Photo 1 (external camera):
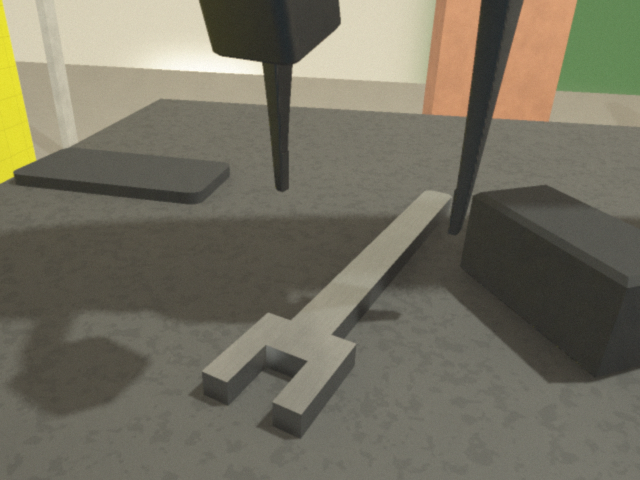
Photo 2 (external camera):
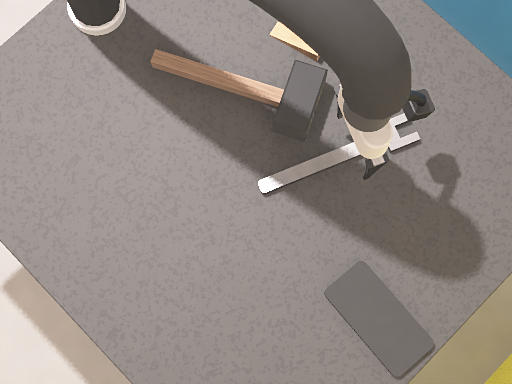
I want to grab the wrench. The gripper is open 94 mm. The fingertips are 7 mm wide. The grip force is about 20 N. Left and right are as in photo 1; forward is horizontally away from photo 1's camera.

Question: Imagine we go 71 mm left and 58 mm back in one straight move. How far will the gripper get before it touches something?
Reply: All the way
